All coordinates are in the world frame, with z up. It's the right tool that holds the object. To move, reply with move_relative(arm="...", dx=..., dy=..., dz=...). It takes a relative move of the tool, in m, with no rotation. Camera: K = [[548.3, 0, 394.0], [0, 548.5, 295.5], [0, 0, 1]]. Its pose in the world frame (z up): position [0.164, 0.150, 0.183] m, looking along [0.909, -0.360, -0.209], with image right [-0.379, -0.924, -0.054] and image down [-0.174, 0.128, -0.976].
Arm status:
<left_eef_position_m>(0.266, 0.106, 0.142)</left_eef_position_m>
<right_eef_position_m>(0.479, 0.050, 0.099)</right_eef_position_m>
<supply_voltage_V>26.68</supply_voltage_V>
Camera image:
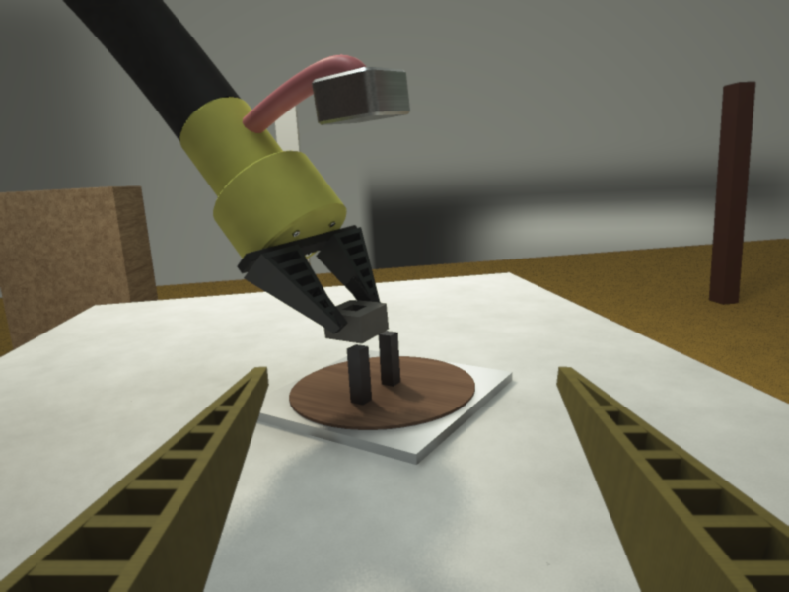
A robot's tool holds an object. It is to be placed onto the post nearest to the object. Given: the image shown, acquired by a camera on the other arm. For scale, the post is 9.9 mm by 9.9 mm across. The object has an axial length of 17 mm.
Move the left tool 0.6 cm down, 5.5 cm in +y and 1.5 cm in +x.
move_relative(arm="left", dx=0.015, dy=0.055, dz=-0.006)
